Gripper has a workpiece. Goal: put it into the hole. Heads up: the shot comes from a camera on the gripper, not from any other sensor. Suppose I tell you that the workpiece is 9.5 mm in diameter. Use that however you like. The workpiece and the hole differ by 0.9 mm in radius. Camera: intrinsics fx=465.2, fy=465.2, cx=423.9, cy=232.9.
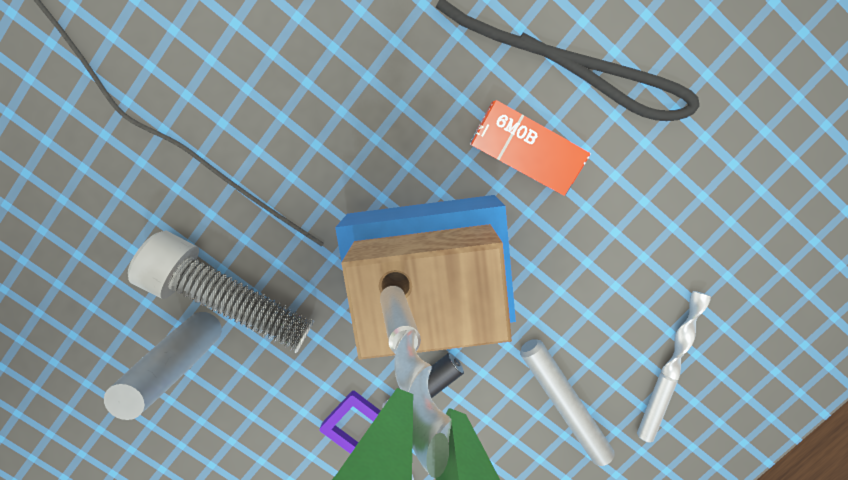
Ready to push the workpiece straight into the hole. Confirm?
Not yet. Tilt the workpiece's rear end 8 degrees to the left and 4 degrees further from the camera, pivoting on its leading end. Shift the workpiece 1.6 mm nearer to the camera. Then push it straight in.
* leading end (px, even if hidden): (392, 297)
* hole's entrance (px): (395, 286)
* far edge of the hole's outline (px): (393, 299)
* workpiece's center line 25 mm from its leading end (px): (399, 321)
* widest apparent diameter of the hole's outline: 28 px
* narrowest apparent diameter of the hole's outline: 27 px
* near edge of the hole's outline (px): (397, 272)
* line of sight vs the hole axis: 20 degrees
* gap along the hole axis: 8.1 mm
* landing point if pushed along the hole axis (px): (393, 289)
